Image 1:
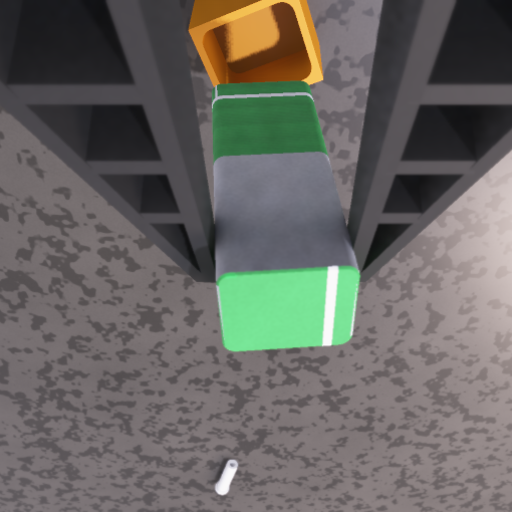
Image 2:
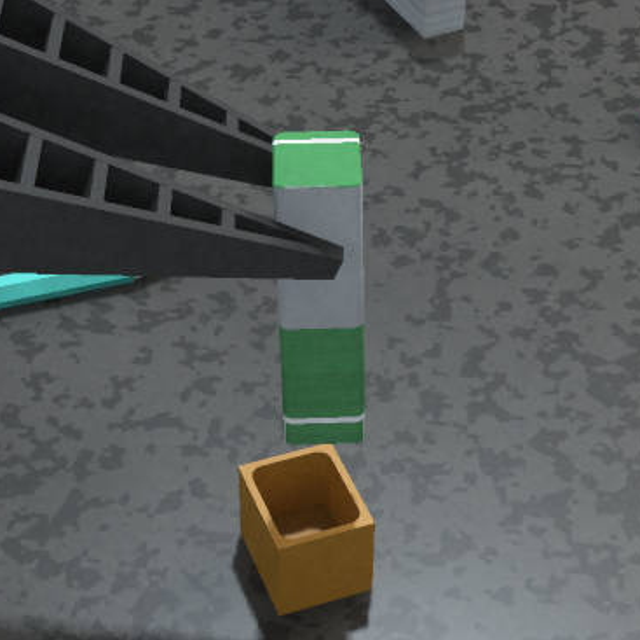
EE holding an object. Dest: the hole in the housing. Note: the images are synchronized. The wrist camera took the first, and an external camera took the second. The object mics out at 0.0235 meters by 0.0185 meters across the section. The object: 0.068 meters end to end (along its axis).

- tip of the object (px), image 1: (261, 119)
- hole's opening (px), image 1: (258, 55)
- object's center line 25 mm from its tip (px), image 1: (269, 174)
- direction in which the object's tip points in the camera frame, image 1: [-0.09, -0.75, 0.66]
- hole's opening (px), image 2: (305, 494)
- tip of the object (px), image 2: (323, 412)
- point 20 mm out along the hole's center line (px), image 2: (305, 434)
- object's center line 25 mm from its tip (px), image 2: (321, 325)
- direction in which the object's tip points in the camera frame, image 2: [0.02, 0.82, 0.57]
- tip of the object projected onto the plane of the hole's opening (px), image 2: (322, 490)
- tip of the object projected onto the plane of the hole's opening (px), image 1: (262, 71)

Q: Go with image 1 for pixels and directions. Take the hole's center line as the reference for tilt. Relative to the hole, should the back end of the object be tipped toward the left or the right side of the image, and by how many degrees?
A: Toward the left side, 4 degrees

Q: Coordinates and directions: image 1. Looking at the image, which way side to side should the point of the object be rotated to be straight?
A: Right

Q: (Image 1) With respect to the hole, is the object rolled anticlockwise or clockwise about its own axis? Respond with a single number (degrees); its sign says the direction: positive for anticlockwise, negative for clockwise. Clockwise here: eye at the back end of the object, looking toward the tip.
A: -20

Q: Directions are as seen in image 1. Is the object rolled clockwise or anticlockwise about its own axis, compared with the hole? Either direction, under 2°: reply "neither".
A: clockwise

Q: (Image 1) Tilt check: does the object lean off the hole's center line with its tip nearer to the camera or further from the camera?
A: further

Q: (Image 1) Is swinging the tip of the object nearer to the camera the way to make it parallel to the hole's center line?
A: yes

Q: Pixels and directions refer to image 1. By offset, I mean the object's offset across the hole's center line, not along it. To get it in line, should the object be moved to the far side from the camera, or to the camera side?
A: To the camera side, 4.2 mm.

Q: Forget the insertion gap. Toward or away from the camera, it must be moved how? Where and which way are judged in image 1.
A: Toward the camera

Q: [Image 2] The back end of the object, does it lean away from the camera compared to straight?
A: Yes

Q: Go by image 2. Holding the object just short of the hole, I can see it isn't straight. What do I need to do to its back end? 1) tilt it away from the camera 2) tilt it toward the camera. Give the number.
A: 2
